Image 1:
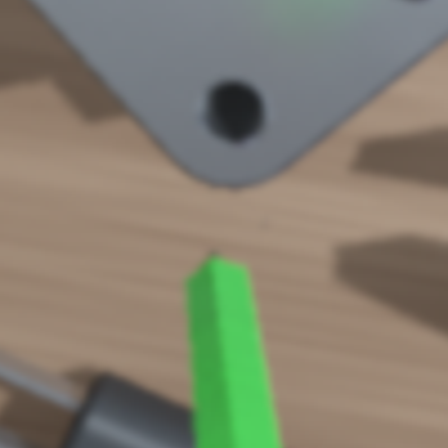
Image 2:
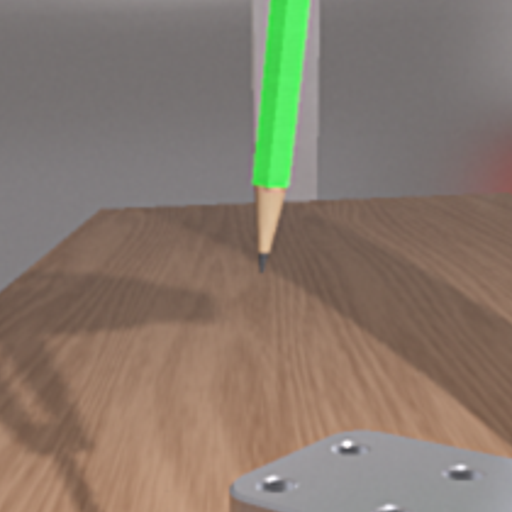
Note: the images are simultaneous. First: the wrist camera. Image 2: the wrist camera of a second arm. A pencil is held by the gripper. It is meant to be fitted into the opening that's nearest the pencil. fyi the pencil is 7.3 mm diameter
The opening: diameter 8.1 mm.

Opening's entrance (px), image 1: (233, 113)
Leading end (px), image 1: (213, 254)
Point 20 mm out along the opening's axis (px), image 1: (221, 159)
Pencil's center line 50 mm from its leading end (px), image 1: (231, 386)
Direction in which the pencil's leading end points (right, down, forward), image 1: [-0.11, -0.17, 0.98]
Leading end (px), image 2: (261, 272)
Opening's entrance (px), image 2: (276, 484)
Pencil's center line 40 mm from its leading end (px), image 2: (286, 39)
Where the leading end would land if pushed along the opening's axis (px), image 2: (263, 487)
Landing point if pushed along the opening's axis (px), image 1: (242, 137)
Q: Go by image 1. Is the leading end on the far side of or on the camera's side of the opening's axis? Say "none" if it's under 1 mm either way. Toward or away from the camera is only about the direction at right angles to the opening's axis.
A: Far side
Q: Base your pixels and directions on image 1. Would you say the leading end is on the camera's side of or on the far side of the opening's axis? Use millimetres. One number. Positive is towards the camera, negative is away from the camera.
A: -2.8
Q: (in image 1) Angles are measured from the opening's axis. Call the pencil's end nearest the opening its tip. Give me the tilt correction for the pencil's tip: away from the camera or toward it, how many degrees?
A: Toward the camera, 7°
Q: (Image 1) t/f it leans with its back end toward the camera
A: true
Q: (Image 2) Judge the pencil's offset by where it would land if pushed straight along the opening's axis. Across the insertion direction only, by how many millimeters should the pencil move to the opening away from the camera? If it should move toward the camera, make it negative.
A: +1.7 mm
